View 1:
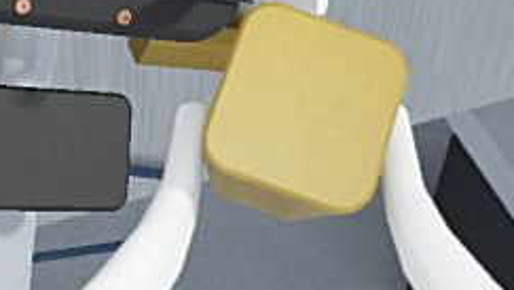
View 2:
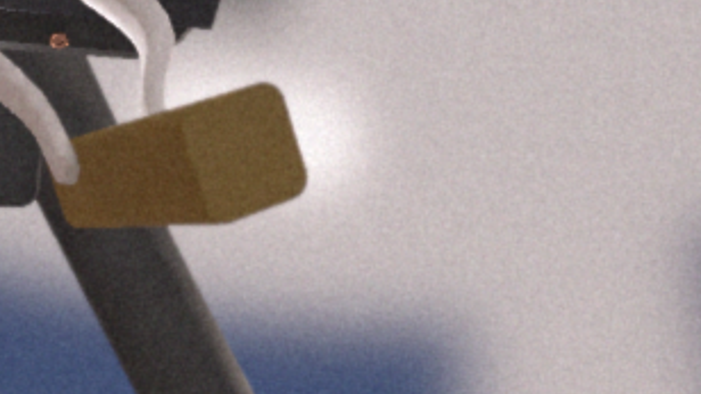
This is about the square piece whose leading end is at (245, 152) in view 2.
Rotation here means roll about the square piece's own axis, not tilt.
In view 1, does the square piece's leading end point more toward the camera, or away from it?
Away
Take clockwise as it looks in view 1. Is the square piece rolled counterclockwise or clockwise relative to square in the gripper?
Clockwise
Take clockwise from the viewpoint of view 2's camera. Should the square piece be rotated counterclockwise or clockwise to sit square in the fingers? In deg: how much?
Clockwise, 19°
